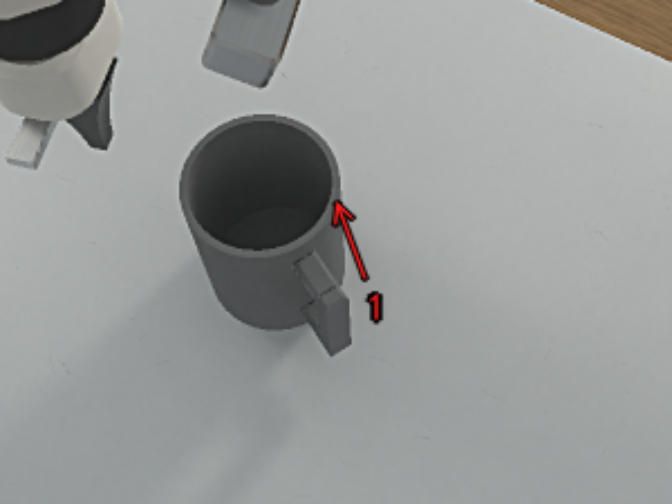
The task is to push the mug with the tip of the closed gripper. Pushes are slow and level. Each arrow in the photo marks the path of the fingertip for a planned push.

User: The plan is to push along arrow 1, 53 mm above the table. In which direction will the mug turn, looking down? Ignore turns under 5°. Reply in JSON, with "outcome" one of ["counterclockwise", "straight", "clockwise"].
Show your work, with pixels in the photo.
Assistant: The push goes from [365, 278] to [337, 204].
In the photo, it goes mostly up.
The center of mass is at [277, 242]. Projected to the push's height, it's at [275, 234].
The push's line passes right of the center of mass.
Pushing up, right of the center of mass, turns it counterclockwise.
Answer: {"outcome": "counterclockwise"}
